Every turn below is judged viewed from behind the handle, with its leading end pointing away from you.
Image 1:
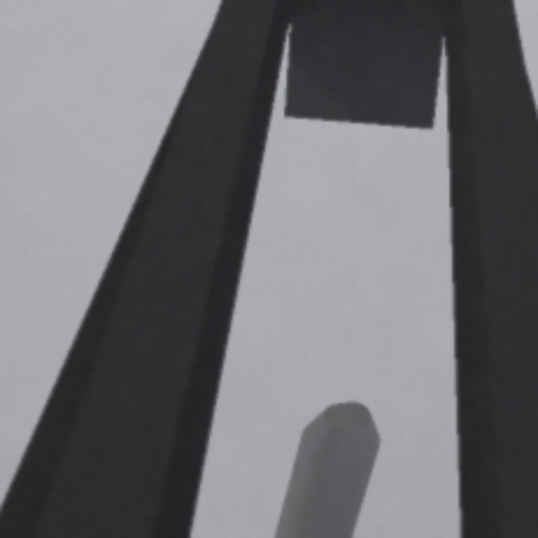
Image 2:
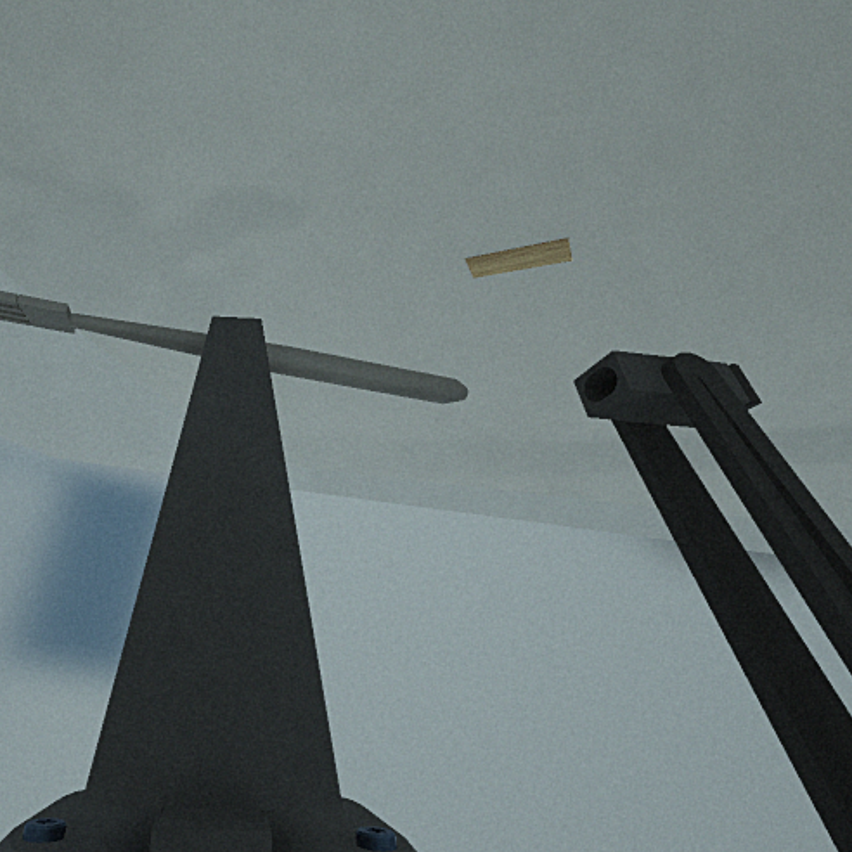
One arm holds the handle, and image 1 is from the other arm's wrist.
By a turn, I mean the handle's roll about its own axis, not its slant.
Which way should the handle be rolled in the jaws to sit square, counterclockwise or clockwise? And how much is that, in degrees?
Counterclockwise, 22 deg

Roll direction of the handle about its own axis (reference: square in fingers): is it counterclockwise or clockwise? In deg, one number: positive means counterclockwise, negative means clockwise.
-22
